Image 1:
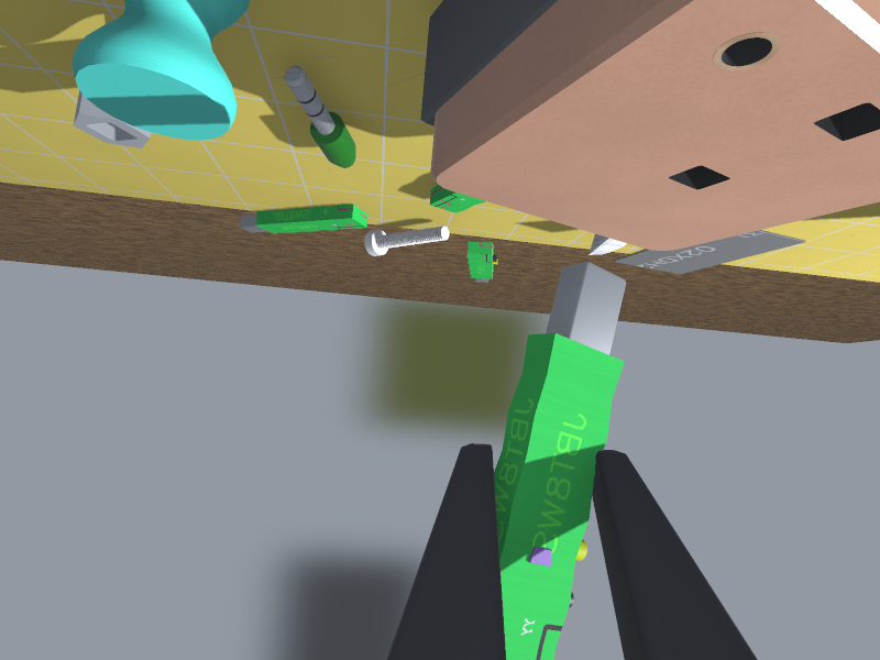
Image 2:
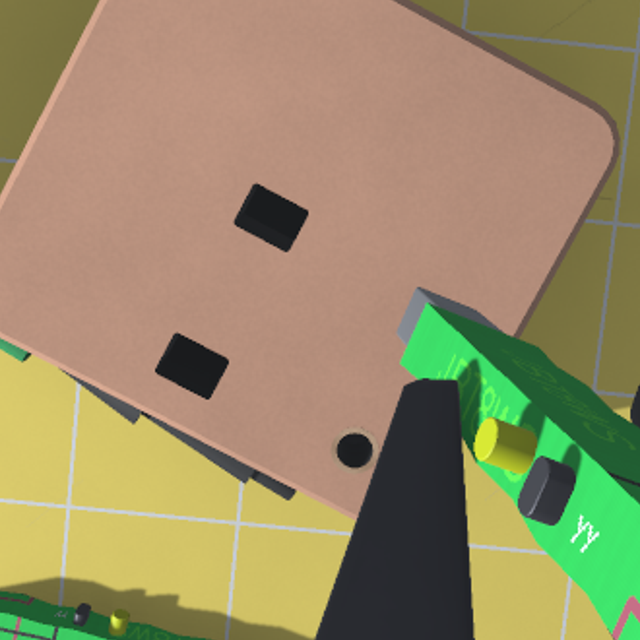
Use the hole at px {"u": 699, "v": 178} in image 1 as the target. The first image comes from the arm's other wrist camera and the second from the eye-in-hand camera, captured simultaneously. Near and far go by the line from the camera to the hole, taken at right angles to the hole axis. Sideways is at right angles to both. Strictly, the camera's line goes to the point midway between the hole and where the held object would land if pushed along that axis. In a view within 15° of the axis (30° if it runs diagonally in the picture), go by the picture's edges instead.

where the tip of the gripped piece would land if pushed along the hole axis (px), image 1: (599, 143)
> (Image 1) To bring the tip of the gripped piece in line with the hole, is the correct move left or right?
right
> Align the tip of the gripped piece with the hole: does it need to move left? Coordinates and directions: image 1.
no
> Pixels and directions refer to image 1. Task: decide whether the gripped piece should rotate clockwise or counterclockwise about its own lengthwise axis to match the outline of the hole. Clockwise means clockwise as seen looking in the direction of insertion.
clockwise
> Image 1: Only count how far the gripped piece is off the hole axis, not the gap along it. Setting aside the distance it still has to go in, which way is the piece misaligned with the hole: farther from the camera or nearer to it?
Nearer
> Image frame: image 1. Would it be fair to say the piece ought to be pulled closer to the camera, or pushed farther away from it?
pushed
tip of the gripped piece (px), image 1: (594, 273)
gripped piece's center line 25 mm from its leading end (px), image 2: (500, 384)
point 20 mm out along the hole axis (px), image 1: (697, 269)
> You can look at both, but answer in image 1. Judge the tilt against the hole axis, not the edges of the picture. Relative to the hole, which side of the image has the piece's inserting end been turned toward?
Right
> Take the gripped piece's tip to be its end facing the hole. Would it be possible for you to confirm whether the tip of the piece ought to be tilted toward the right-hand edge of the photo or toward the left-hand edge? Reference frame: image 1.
It ought to be tilted toward the left-hand edge.
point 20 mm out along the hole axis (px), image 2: (258, 235)
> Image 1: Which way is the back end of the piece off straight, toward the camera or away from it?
Toward the camera, by 7°.
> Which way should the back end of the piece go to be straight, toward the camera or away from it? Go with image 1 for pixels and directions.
Away from the camera, by 7°.
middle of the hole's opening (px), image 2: (271, 217)
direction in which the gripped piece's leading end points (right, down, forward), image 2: [-0.21, -0.13, 0.97]
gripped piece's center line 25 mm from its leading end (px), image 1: (562, 404)
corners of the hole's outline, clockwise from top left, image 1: (667, 177), (700, 164), (731, 178), (697, 190)
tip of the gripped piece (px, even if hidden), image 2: (436, 321)
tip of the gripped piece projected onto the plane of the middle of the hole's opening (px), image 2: (423, 284)
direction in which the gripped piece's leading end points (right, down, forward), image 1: [0.28, -0.94, 0.17]
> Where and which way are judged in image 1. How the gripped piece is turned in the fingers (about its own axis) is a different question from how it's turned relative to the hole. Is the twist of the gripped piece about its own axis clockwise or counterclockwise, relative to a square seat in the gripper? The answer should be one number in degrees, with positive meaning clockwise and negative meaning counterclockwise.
24
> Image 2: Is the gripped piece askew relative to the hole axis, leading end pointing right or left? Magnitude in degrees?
12 deg left
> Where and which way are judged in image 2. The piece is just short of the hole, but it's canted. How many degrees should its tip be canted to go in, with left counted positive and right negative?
-12°
